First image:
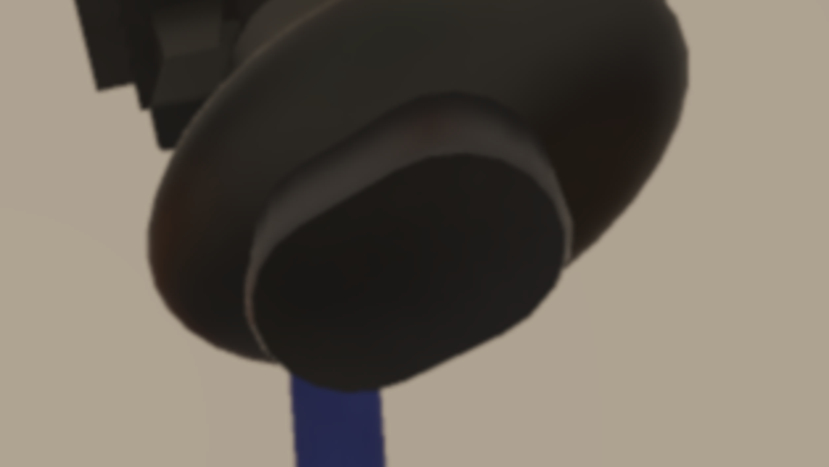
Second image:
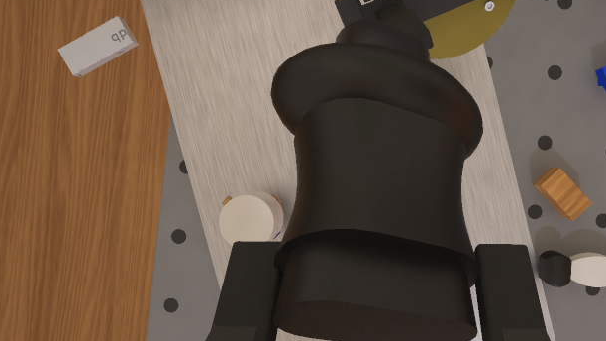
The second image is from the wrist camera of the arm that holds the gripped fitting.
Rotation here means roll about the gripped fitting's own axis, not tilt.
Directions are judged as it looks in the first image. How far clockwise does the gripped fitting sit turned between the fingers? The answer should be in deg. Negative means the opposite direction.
-23

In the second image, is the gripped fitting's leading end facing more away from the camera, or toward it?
away

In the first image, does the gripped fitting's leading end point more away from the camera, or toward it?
toward
